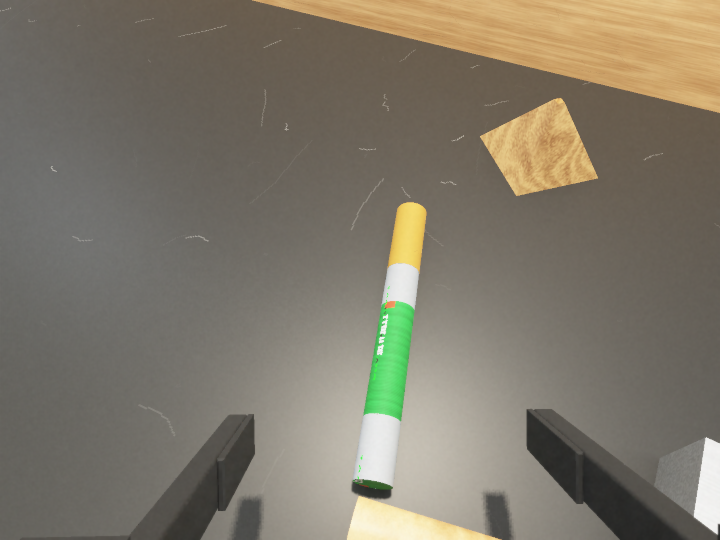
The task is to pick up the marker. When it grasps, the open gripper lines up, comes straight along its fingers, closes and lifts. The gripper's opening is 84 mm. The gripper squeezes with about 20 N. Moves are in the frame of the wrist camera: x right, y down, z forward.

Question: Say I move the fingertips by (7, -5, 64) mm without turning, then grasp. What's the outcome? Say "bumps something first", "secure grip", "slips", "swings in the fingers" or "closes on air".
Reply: secure grip

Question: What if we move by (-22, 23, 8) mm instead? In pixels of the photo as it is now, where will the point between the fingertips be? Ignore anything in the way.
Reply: (323, 494)

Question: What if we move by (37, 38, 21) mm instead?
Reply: (491, 518)

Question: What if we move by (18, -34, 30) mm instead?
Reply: (434, 312)

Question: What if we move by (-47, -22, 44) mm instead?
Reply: (267, 340)

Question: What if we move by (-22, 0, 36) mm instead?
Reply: (328, 399)

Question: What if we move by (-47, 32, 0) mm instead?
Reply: (238, 534)

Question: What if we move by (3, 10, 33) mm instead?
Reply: (393, 429)
